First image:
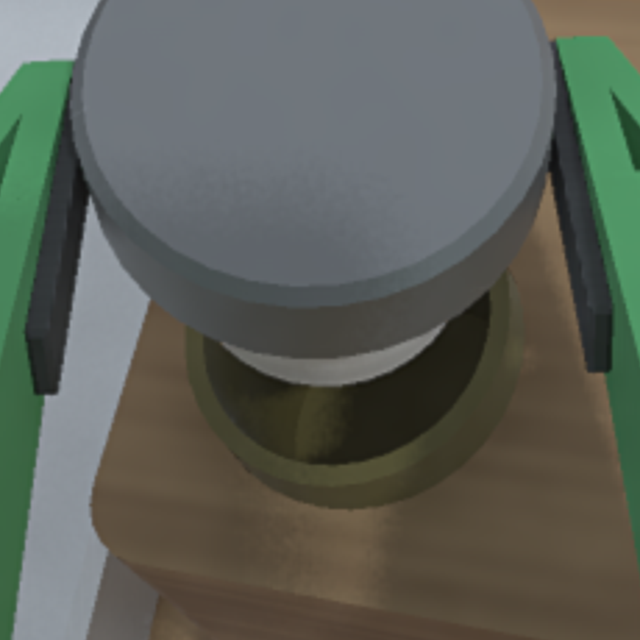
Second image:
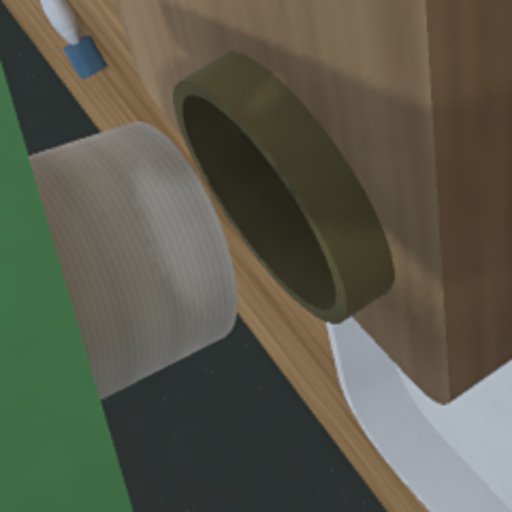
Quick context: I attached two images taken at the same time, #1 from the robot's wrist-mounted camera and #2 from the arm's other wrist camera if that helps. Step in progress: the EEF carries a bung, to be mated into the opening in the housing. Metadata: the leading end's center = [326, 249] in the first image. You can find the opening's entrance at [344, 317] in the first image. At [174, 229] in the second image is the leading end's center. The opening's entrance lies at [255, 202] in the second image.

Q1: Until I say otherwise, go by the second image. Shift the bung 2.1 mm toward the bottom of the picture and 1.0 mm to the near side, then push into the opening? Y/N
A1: No. Swing the bung's back end 10° toward the bottom of the picture and 10° to the far side, pivoting on its leading end. Then make that move, and slide it straight in.
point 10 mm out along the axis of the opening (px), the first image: [310, 265]
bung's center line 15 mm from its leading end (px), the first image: [319, 161]
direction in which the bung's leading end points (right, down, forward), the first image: [0.05, 0.61, 0.79]
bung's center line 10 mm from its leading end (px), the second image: [86, 266]
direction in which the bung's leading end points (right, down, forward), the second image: [0.90, -0.32, 0.29]
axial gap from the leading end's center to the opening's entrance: 8.2 mm
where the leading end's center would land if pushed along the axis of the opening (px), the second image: [241, 186]
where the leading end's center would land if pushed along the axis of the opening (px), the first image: [353, 291]
